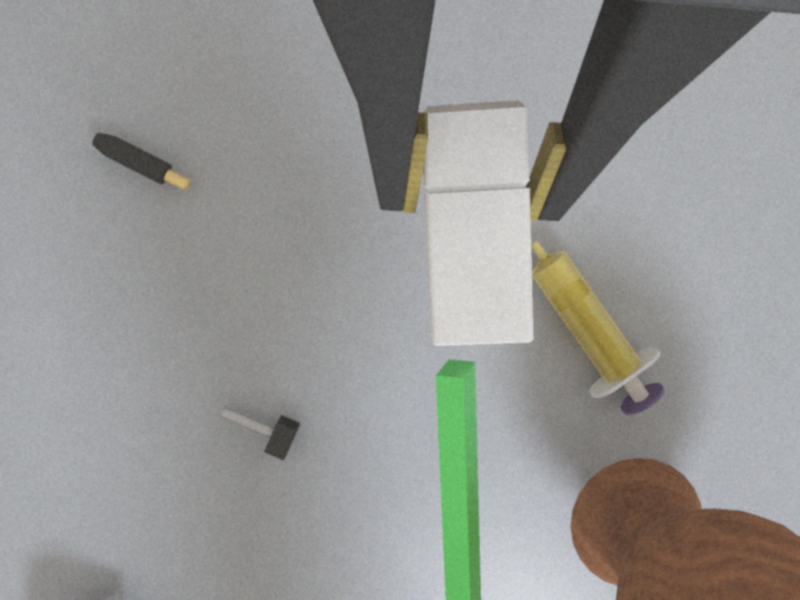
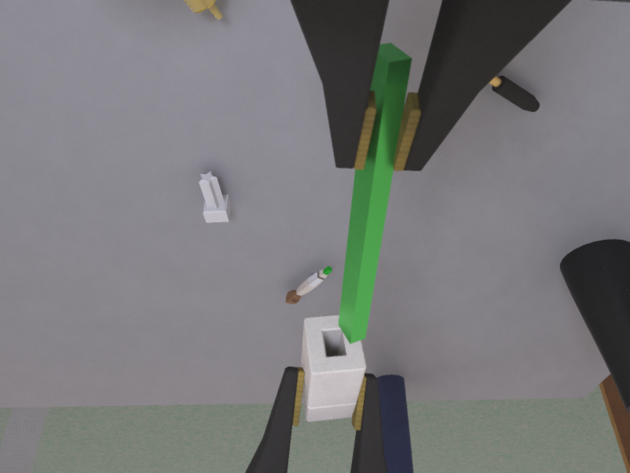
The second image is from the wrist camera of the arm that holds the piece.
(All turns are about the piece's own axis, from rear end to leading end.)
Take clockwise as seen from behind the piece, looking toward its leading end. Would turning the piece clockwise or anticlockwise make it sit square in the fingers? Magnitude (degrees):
clockwise, 24°
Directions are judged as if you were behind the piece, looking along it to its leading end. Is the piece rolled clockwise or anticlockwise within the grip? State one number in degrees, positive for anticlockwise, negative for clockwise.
24
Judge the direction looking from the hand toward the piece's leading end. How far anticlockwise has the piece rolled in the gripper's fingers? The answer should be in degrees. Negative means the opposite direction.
24
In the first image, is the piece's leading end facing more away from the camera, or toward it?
toward
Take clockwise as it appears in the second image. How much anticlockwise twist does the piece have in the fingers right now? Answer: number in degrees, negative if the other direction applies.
24
